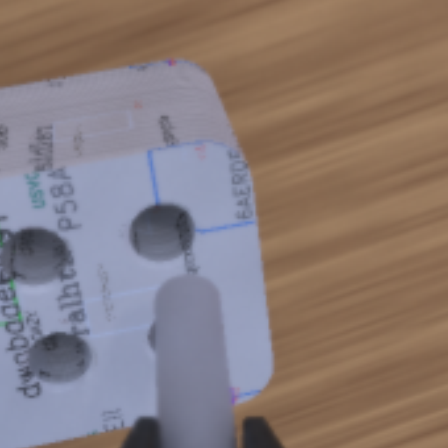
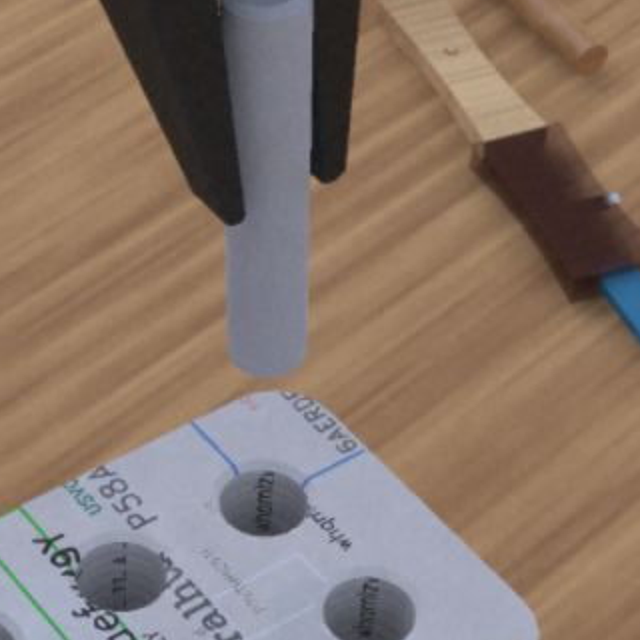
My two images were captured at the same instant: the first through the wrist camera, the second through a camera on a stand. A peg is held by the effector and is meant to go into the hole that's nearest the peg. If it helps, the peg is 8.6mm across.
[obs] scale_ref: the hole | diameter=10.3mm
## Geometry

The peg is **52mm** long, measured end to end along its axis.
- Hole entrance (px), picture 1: (163, 236)
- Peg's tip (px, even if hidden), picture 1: (187, 295)
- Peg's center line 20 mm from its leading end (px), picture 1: (194, 410)
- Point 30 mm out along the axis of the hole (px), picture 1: (189, 364)
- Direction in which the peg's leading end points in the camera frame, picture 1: [-0.06, -0.48, 0.87]
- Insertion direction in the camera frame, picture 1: [-0.15, -0.42, 0.90]
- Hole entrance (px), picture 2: (263, 498)
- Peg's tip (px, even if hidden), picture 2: (267, 352)
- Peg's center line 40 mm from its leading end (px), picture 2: (266, 78)
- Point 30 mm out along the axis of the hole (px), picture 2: (276, 303)
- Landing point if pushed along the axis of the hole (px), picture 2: (259, 477)
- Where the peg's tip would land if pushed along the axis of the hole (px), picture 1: (169, 219)

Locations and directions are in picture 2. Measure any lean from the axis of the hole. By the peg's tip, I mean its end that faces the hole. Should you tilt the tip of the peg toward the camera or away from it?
toward

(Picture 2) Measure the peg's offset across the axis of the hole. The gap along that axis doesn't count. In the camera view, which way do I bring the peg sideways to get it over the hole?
To the right

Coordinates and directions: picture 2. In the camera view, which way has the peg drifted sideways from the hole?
To the left

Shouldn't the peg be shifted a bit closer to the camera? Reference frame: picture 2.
Yes

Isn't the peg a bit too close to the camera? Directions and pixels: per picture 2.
No

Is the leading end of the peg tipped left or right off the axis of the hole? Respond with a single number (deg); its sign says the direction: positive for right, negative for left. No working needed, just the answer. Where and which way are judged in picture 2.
+2.4

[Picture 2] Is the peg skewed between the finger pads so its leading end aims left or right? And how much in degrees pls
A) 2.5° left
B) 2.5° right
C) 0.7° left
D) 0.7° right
A

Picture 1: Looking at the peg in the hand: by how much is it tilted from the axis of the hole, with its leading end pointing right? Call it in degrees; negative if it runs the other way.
+5.6
